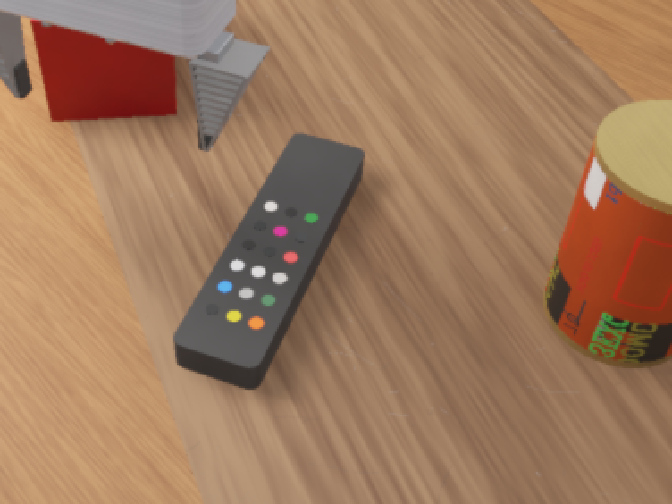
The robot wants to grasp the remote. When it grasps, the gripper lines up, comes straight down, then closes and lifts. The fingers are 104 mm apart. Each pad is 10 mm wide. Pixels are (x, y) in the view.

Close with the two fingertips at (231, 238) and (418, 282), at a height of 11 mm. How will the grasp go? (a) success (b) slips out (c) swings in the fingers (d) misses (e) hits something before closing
a
